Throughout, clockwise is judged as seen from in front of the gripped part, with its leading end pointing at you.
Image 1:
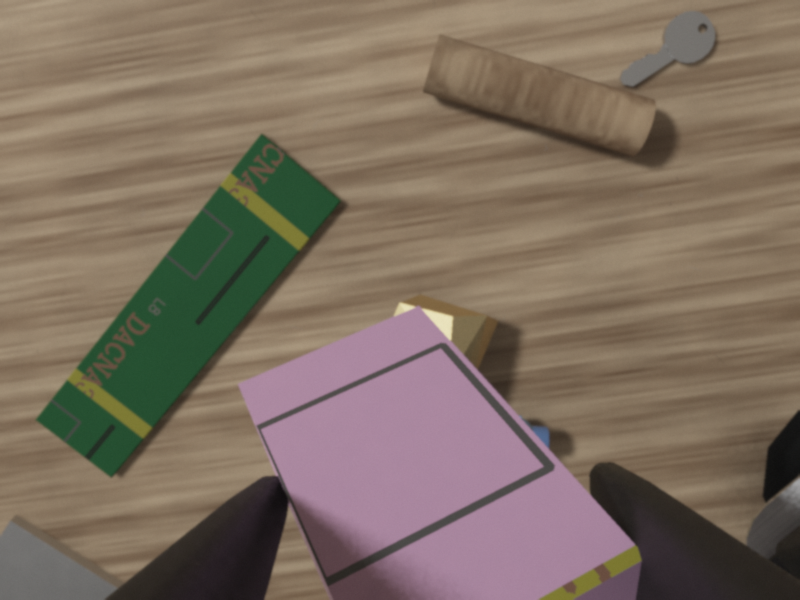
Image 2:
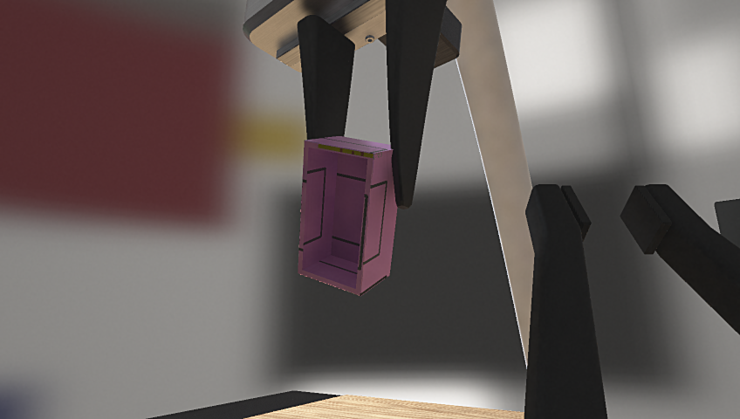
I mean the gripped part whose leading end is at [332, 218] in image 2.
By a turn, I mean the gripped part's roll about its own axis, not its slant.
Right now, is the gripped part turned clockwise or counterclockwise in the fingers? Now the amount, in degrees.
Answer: 24.7° clockwise

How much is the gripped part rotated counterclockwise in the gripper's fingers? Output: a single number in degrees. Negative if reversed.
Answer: -24.7

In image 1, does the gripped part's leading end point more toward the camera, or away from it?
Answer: Away
